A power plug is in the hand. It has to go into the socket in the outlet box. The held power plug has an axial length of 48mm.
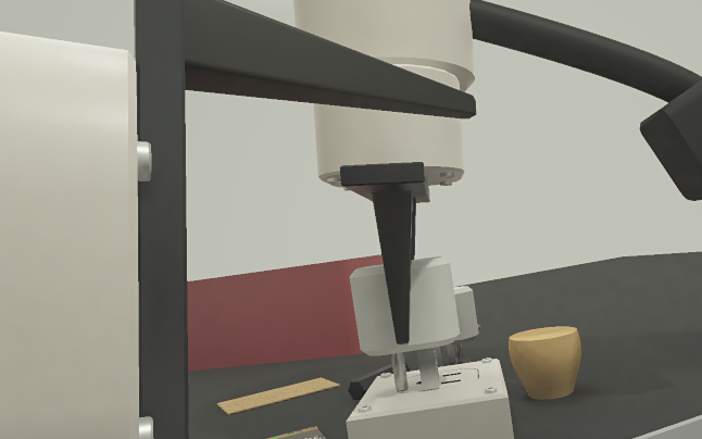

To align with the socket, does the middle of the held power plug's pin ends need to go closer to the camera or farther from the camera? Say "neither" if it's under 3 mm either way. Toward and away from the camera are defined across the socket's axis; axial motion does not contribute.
farther
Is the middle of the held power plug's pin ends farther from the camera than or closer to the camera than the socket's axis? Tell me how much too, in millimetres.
8 mm closer
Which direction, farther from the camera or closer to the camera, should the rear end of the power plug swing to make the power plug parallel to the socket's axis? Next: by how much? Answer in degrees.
1° farther
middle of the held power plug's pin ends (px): (417,387)
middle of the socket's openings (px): (438,380)
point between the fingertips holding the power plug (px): (405,337)
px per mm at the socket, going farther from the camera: 0.6
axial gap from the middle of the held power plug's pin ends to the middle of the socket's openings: 0 mm
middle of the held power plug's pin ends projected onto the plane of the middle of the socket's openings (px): (418,388)
